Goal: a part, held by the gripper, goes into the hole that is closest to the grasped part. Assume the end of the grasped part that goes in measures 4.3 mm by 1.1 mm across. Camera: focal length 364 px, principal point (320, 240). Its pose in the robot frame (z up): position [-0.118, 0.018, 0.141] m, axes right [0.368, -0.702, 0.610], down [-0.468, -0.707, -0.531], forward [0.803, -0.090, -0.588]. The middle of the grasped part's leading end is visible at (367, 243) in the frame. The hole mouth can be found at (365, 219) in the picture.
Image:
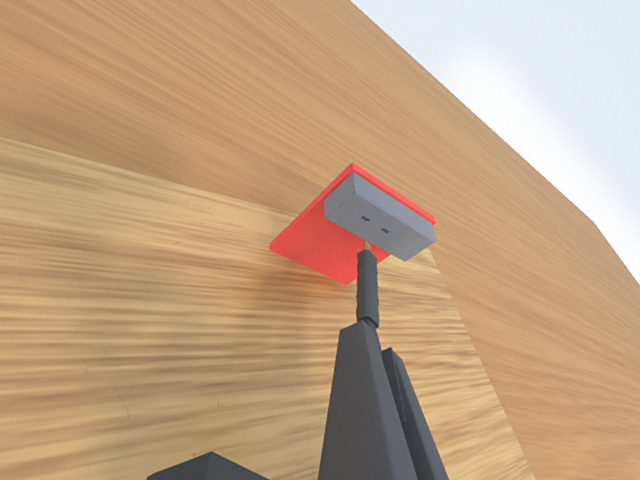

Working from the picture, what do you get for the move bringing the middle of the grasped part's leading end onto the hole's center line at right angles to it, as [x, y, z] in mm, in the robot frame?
[-1.3, 2.4, 3.2]
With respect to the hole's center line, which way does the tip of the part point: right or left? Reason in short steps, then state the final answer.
Tip at (367, 243)
30 mm back along its center line: (367, 293)
If it were straight, that would be at (374, 299)
The difference has a component of 5.6 px left
At about 2.56 px/mm, that's 5.6 / 2.56 = 2.2 mm
Its tail end leans asin(2.2 / 30) = 4° that way, so its tip points right
Answer: right
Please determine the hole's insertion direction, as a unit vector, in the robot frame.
[0.88, 0.47, 0.00]
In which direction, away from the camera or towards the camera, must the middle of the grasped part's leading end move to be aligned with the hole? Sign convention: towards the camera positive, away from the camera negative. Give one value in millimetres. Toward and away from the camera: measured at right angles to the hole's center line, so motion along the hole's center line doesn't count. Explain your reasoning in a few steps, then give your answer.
Tip at (367, 243), hole at (365, 219)
Gap along the axis ≈ 11.2 mm
Pushed straight in, it lands at (364, 225)
Its miss has a component of 6.1 px away from the camera
Scale that way ≈ 1.48 px/mm
Offset = 6.1 / 1.48 = 4.1 mm
Answer: 4.1
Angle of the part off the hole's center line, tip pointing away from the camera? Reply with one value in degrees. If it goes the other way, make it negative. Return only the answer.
8
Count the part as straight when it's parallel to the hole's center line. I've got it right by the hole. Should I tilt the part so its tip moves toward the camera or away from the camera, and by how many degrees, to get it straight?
Tip toward the camera, 8°
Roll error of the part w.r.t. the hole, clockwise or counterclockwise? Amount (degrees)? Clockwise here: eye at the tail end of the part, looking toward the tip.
Hard to tell from this view: probably between 32 degrees clockwise and 4 degrees counterclockwise. A closer look or another angle would help.
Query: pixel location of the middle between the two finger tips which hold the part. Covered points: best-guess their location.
(371, 343)
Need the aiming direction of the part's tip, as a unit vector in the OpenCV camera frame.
[0.09, -0.65, 0.75]
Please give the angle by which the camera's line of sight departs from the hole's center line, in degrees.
45
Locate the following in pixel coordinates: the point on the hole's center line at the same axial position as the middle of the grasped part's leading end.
(367, 236)
